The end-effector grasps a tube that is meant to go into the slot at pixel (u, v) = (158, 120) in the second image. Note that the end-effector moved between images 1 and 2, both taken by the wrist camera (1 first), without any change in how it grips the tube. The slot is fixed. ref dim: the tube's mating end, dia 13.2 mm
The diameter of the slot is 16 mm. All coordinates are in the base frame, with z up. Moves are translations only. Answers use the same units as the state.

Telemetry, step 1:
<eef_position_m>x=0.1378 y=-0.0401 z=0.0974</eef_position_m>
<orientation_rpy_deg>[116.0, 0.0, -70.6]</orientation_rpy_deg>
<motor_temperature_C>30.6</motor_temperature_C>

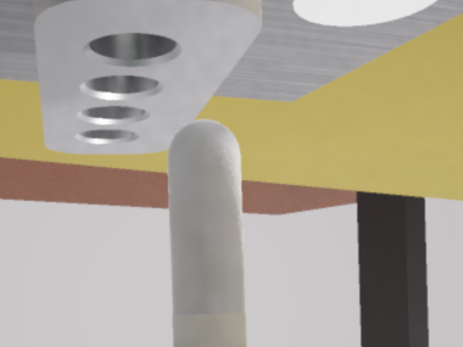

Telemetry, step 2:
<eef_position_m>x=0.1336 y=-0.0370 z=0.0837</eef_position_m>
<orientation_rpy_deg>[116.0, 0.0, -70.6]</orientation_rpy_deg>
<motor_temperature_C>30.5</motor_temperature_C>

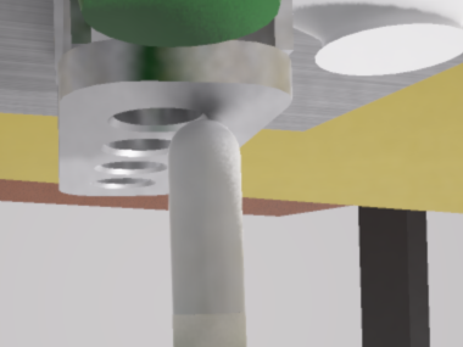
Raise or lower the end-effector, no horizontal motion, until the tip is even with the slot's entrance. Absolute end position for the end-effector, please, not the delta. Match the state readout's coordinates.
x=0.1336 y=-0.0370 z=0.0836
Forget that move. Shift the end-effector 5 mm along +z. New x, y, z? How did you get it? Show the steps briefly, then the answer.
Now at x=0.1336 y=-0.0370 z=0.0837
Move by x=0.0000 y=0.0000 z=0.0050
x: 0.1336 + 0.0000 = 0.1336
y: -0.0370 + 0.0000 = -0.0370
z: 0.0837 + 0.0050 = 0.0887
Answer: x=0.1336 y=-0.0370 z=0.0887
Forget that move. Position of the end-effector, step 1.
x=0.1378 y=-0.0401 z=0.0974
